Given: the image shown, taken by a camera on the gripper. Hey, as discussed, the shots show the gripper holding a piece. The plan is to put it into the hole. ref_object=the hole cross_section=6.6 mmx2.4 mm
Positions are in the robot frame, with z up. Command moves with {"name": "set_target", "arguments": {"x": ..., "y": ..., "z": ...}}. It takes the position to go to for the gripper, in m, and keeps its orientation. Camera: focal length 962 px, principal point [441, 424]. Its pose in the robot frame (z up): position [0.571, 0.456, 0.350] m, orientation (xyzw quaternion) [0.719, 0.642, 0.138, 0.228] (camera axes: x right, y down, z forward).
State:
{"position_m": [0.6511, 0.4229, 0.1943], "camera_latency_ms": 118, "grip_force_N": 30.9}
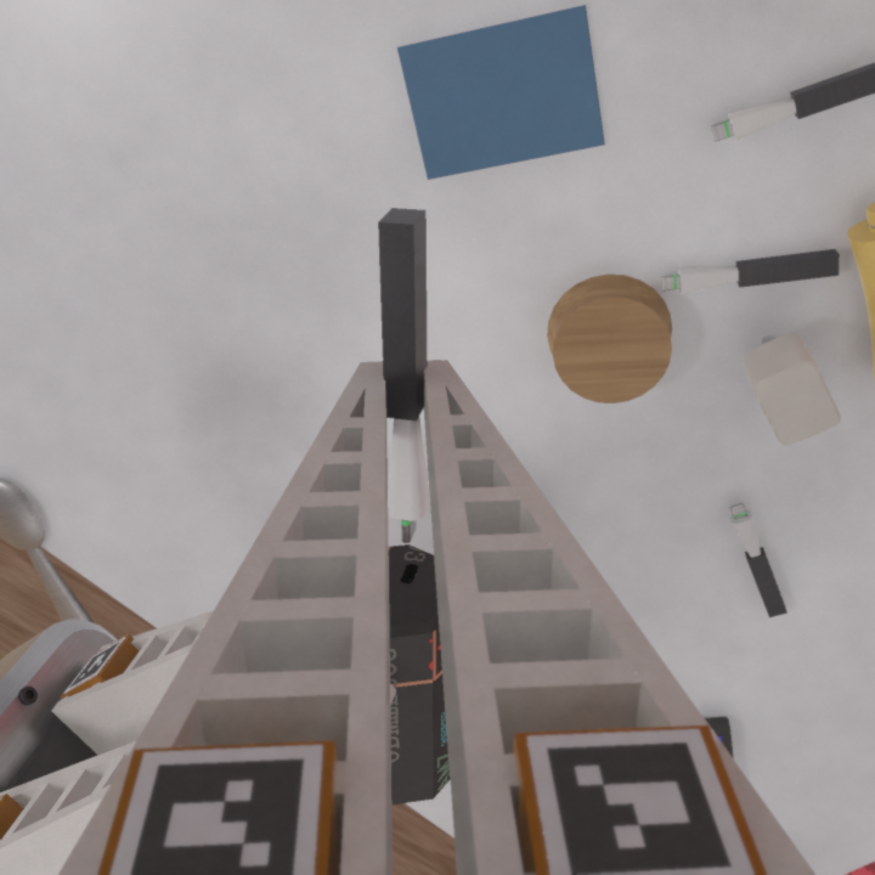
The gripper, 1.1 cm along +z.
{"name": "set_target", "arguments": {"x": 0.6511, "y": 0.4229, "z": 0.2053}}
